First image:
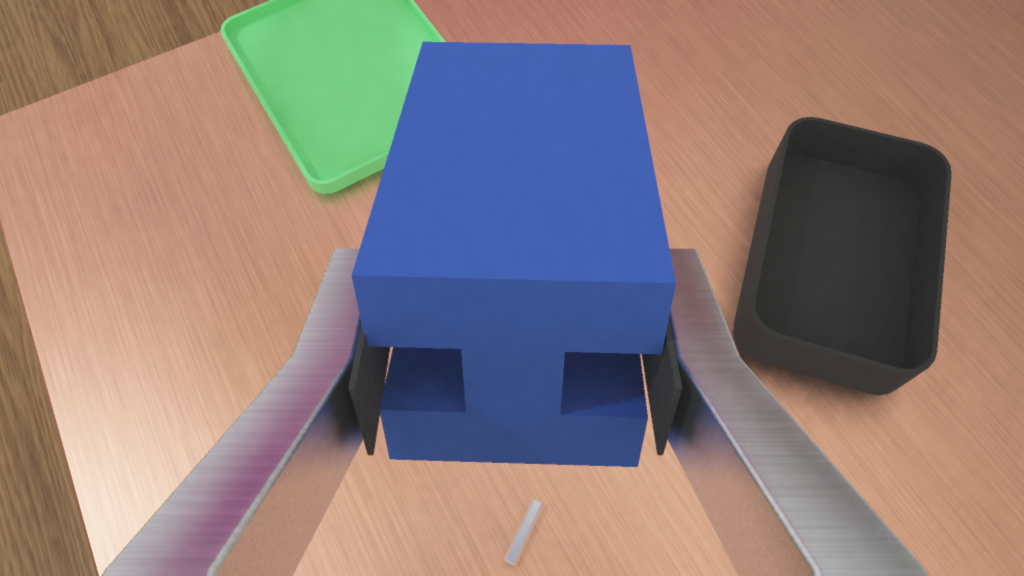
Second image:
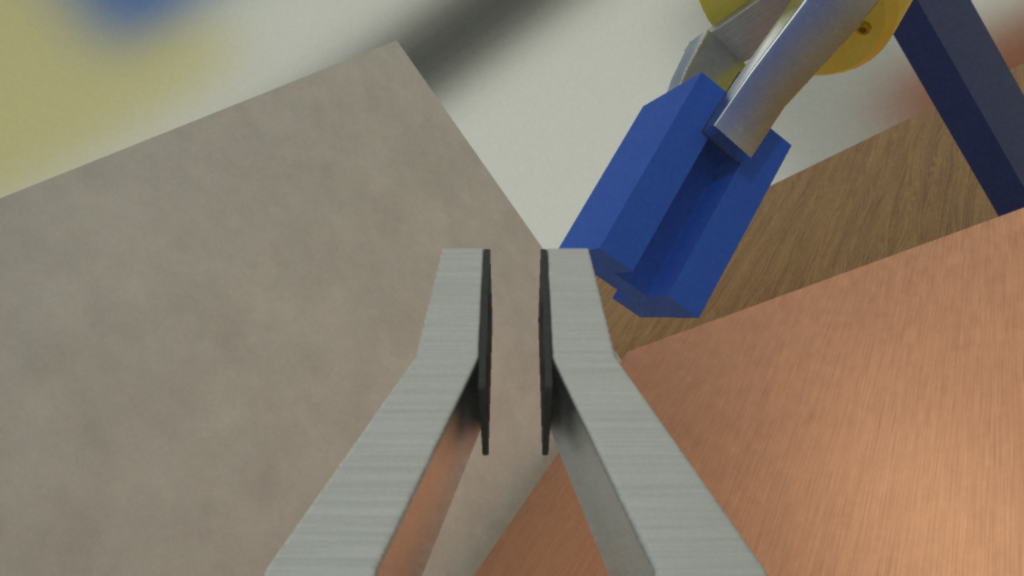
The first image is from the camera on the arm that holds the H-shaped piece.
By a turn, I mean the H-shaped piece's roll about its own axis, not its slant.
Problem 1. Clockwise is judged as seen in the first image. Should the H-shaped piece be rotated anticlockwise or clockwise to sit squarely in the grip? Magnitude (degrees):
0°
